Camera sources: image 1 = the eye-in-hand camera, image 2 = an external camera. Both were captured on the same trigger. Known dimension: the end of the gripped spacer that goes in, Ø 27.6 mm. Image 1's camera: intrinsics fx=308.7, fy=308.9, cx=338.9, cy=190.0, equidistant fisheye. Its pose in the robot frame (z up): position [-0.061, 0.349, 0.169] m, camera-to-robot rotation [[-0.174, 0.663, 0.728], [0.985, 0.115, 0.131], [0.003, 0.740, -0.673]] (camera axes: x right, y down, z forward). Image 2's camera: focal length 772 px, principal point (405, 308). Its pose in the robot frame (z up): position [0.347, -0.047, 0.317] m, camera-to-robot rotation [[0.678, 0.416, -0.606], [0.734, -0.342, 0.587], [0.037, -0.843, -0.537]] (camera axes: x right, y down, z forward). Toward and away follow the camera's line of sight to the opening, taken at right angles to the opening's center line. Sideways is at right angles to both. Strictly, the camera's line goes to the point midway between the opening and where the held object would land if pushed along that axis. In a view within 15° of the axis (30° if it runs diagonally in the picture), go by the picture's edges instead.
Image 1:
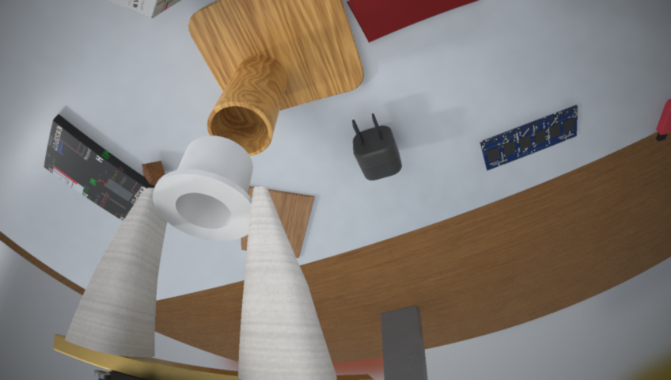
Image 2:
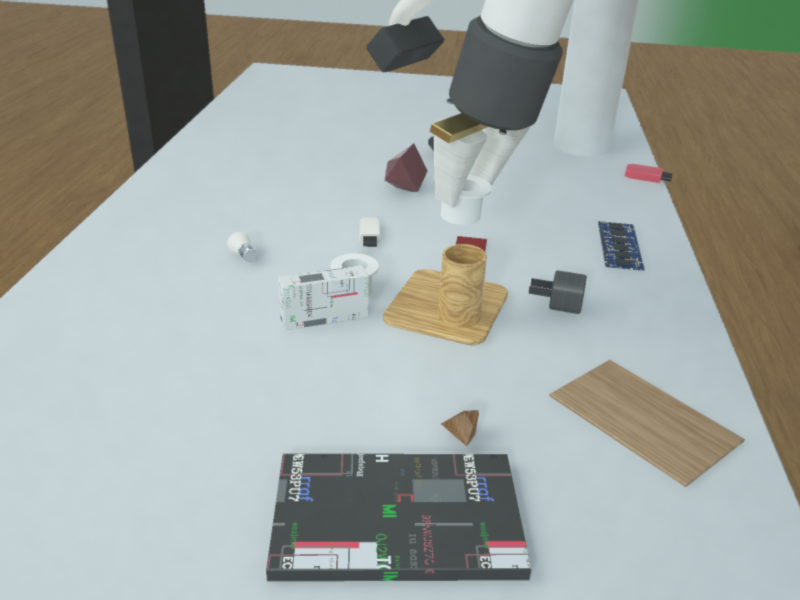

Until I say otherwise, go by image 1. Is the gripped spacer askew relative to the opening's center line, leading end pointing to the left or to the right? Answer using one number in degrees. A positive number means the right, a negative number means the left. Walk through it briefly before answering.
Leading end at (218, 163)
20 mm back along its center line: (205, 204)
If it were straight, that would be at (203, 203)
The difference has a component of 1.9 px to the right
At about 2.84 px/mm, that's 1.9 / 2.84 = 0.7 mm
Its back end leans asin(0.7 / 20) = 2° that way, so its leading end points to the left
Final answer: -2
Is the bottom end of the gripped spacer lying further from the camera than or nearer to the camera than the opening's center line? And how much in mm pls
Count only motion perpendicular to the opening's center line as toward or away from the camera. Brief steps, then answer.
Image 1: leading end at (218, 163), opening at (239, 131)
Image 2: leading end at (460, 215), opening at (464, 254)
Let g be the gap along the axis, d the offset away from image 1's camera, and s the offset to the right in image 1
s ≈ -3.2 mm
In image 1 it looks 14.3 mm out along the axis: 0.64 g + 0.76 d + 0.01 s = 14.3
In image 2 it looks 26.3 mm out along the axis: 0.88 g - 0.42 d + 0.23 s = 26.3
Solving: g = 28.3 mm, d = -5.0 mm
Final answer: 5.0 mm nearer
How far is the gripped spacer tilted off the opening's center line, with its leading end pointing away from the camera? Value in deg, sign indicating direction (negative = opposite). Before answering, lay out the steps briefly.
If it were straight, the gripped spacer would be seen about 47° from end-on
It's seen about 48° from end-on
Its back end leans 48 - 47 = 1° further from the camera, so its leading end points nearer to the camera
Final answer: -1
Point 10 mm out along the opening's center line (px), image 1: (233, 145)
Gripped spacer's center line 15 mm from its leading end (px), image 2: (462, 196)
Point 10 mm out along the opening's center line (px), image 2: (465, 241)
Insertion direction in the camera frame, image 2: [-0.04, 0.84, 0.54]
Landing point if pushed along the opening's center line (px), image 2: (457, 251)
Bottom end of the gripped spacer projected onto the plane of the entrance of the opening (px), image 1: (235, 120)
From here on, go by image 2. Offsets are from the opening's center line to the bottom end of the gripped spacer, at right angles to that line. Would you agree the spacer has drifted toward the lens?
No
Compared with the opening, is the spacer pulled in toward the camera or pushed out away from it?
Pushed out
